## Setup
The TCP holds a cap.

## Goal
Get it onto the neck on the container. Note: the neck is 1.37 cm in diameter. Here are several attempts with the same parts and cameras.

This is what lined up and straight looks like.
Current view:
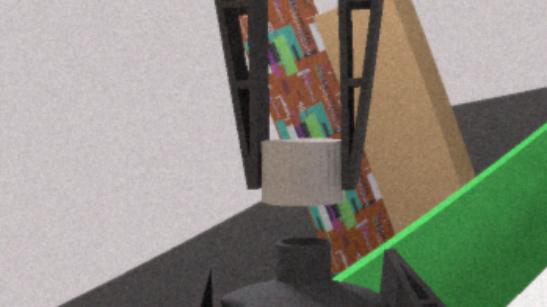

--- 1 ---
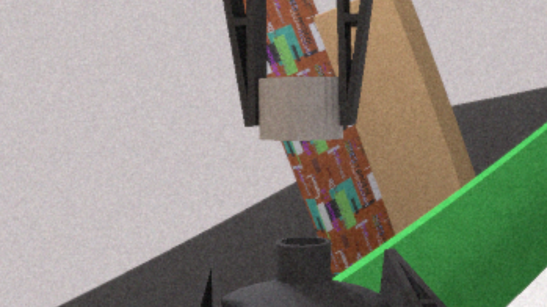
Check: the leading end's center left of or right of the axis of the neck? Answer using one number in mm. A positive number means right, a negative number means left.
-0.4
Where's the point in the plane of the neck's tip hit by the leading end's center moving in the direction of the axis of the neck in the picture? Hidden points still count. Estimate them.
(301, 241)

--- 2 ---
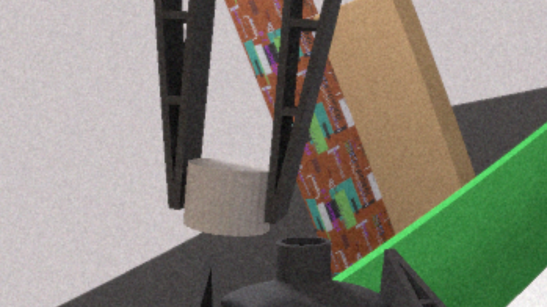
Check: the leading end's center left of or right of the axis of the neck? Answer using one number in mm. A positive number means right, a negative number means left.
-18.7
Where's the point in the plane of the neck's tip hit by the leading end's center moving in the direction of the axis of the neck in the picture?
(226, 247)

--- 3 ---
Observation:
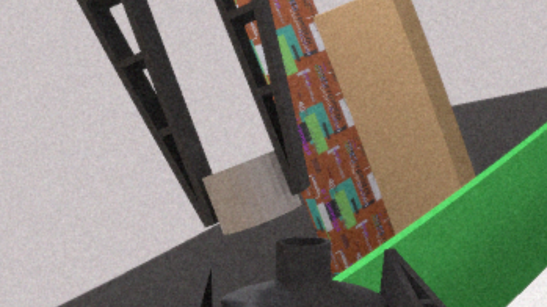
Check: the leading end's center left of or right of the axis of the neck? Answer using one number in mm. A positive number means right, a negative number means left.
-10.0
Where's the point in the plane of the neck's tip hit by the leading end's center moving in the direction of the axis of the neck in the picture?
(262, 242)

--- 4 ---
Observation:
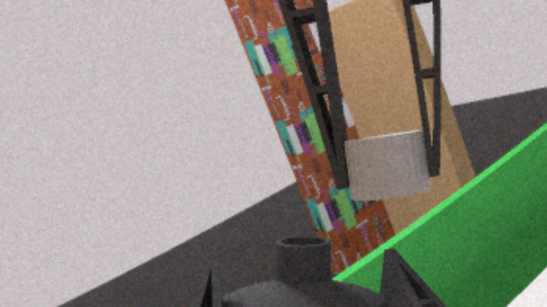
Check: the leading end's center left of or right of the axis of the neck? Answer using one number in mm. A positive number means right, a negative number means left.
22.0
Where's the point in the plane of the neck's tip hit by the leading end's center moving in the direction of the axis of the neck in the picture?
(390, 235)

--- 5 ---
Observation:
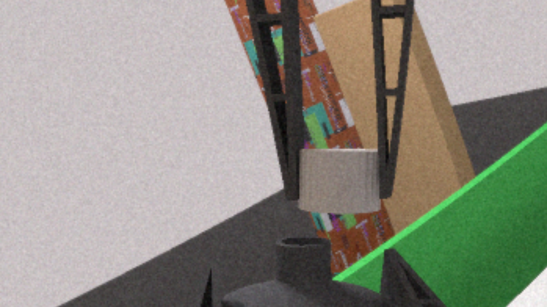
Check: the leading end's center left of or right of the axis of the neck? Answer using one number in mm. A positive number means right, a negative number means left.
8.9
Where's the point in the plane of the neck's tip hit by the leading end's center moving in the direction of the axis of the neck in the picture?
(339, 238)

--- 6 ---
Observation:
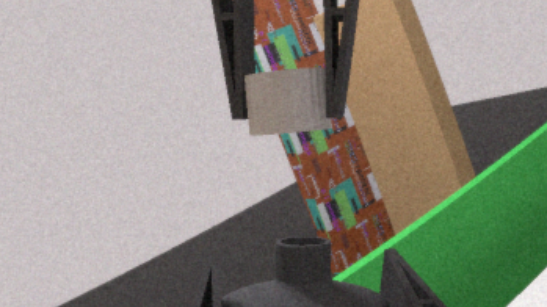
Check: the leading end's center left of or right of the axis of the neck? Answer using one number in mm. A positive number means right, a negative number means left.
-2.9
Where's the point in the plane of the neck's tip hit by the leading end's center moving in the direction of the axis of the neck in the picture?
(291, 240)
